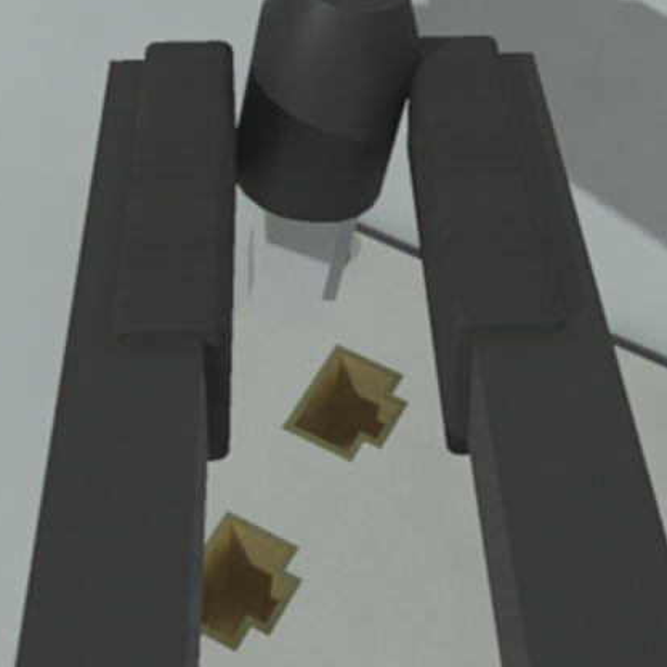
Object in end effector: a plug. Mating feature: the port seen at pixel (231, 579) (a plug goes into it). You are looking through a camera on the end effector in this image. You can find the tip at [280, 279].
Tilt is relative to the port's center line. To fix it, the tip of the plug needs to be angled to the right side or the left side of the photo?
It needs to be angled to the right side.

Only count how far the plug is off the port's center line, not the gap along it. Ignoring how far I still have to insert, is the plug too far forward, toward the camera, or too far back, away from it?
It's too far back.

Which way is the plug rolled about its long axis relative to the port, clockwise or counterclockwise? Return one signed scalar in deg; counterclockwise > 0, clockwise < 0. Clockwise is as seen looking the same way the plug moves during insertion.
+29

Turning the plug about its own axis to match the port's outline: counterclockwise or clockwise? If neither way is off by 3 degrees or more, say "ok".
clockwise

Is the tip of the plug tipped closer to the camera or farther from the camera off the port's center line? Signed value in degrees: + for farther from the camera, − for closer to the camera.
-4

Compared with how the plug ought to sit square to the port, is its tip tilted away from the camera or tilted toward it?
Toward it

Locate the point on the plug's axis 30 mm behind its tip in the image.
[334, 52]

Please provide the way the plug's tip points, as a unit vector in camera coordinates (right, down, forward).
[-0.17, 0.75, 0.64]

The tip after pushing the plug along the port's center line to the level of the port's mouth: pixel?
[265, 466]

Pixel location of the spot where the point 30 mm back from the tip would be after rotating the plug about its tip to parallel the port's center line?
[297, 63]
